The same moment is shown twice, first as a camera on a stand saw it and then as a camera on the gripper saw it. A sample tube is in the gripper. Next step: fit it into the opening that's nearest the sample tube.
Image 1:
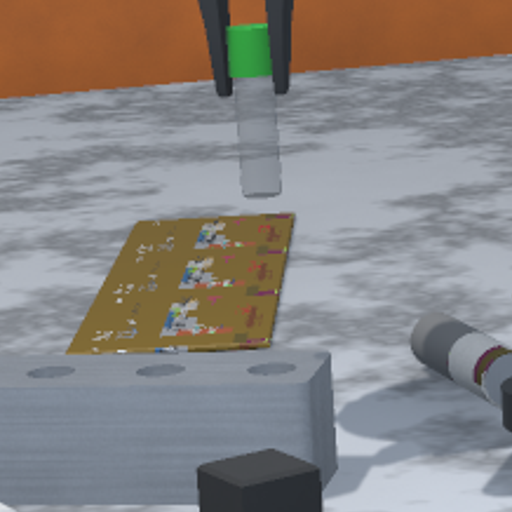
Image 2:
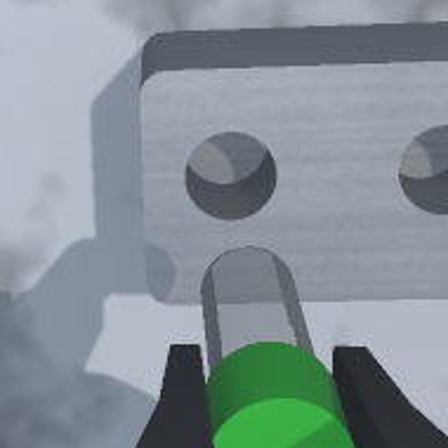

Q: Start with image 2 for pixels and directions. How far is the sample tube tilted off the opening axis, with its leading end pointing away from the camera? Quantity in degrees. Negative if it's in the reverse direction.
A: -0.1
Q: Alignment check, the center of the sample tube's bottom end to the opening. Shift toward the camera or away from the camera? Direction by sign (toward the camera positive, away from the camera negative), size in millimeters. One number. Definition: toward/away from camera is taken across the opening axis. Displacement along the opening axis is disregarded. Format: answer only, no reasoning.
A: 0.1
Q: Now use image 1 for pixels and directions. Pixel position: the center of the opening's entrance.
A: (271, 368)
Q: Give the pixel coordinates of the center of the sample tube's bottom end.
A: (262, 195)
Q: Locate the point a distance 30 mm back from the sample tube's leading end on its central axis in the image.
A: (252, 58)
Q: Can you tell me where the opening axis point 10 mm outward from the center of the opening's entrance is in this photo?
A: (268, 323)
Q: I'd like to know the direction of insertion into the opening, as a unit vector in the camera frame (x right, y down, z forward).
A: [0.06, 1.00, 0.07]
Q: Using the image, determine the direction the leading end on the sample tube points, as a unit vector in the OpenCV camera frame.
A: [0.07, 1.00, 0.06]
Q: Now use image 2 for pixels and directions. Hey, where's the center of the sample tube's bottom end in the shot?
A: (247, 287)
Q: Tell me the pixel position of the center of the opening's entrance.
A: (230, 176)
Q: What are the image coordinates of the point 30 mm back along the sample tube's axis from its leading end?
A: (273, 424)
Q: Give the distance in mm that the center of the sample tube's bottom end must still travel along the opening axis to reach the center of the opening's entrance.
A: 38.3 mm
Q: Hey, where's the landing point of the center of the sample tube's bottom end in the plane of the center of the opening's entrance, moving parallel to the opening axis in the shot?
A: (227, 177)
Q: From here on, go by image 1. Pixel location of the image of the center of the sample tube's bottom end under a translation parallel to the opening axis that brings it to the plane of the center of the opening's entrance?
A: (273, 368)
